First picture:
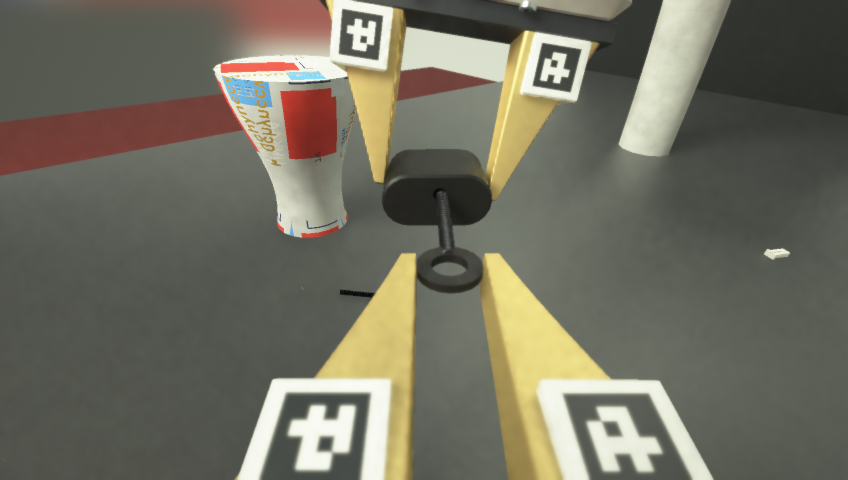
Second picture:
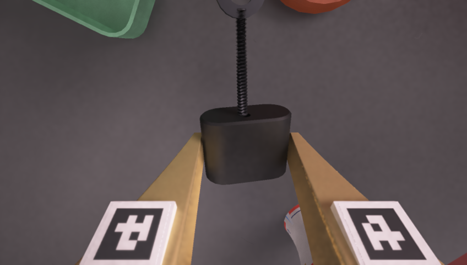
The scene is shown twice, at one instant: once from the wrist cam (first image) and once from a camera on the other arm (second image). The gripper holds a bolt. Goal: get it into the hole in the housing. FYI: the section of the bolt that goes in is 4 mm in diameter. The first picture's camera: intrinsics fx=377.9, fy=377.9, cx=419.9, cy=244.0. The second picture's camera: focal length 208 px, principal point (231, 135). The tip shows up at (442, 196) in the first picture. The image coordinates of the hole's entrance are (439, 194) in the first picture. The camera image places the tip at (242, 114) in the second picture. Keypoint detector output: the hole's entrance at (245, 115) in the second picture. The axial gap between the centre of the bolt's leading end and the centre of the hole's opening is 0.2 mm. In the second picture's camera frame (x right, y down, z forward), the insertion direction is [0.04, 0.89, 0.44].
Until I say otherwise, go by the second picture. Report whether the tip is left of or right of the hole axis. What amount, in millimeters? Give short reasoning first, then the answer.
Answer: Tip at (242, 114), hole at (245, 115)
Gap along the axis ≈ 0.2 mm
Pushed straight in, it lands at (242, 114)
Its miss has a component of 2.5 px left
Scale that way ≈ 2.65 px/mm
Offset = 2.5 / 2.65 = 0.9 mm
So: 0.9 mm left
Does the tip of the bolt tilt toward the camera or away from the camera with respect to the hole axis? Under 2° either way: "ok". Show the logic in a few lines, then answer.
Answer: If it were straight, the bolt would be seen about 69° from end-on
It's seen about 70° from end-on
Its back end leans 70 - 69 = 1° away from the camera, so its tip points toward the camera
So: ok
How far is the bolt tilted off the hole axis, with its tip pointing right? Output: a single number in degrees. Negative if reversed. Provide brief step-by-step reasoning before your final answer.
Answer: Tip at (242, 114)
30 mm back along its center line: (241, 24)
If it were straight, that would be at (241, 24)
The difference has a component of 0.3 px left
At about 3.17 px/mm, that's 0.3 / 3.17 = 0.1 mm
Its back end leans asin(0.1 / 30) = 0° that way
So: 0
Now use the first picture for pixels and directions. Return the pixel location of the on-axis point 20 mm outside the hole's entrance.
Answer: (442, 224)
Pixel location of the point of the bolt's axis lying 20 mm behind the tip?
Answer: (445, 227)
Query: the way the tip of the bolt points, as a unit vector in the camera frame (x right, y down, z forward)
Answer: [0.01, -0.53, 0.85]
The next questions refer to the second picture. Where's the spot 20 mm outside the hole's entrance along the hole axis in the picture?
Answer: (244, 59)
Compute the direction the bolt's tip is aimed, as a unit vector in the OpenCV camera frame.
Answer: [0.04, 0.90, 0.43]
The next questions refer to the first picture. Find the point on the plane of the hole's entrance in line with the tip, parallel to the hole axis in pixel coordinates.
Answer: (442, 196)
